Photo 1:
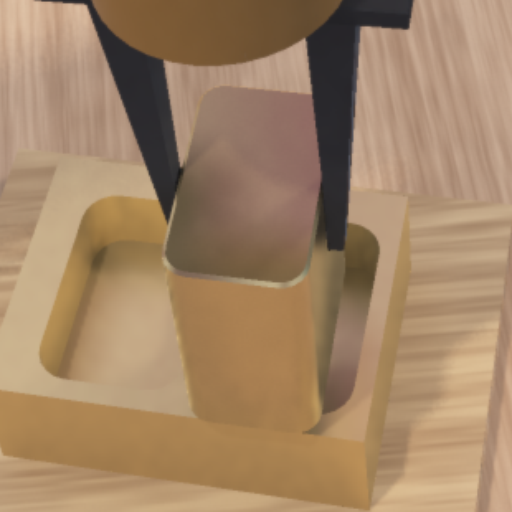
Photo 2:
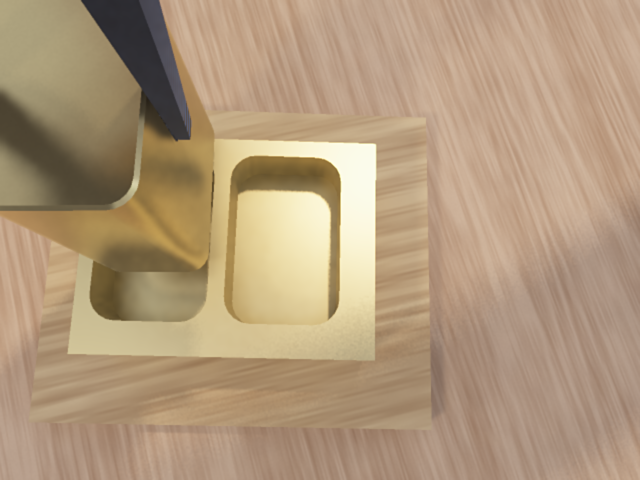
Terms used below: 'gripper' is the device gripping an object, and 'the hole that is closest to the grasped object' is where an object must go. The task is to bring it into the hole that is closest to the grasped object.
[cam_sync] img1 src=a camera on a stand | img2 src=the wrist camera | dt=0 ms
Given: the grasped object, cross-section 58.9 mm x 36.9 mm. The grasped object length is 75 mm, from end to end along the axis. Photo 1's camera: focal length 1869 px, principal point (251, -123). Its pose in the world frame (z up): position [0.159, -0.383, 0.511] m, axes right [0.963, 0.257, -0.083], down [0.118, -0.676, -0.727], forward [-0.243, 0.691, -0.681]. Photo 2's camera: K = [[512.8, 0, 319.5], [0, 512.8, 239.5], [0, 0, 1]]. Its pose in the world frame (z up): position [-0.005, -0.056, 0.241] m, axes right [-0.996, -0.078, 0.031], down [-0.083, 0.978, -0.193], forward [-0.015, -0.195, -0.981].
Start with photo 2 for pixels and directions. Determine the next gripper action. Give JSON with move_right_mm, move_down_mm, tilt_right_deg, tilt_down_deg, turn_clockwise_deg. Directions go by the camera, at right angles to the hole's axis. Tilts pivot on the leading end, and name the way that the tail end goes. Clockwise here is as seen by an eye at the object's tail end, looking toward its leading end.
{"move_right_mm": -4.3, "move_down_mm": 13.7, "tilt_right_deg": 1, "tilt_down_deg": 3, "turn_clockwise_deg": 1}
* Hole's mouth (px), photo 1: (294, 309)
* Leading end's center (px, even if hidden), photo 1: (269, 333)
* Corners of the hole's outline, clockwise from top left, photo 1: (244, 210), (384, 227), (348, 419), (197, 397)
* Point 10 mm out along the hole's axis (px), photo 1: (291, 289)
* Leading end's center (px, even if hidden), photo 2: (161, 193)
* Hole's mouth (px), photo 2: (153, 234)
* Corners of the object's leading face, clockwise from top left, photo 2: (120, 121), (213, 121), (205, 269), (106, 270)
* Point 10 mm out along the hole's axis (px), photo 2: (145, 228)
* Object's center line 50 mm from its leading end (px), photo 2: (107, 132)
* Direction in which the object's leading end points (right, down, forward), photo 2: [-0.01, 0.24, 0.97]
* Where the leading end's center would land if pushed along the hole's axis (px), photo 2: (167, 199)
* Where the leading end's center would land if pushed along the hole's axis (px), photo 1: (271, 348)
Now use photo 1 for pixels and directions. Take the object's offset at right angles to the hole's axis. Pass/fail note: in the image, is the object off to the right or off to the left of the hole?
Off to the left
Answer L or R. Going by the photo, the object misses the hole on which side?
L
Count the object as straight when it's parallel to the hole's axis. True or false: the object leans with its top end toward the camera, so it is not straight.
True
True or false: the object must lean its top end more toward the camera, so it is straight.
False
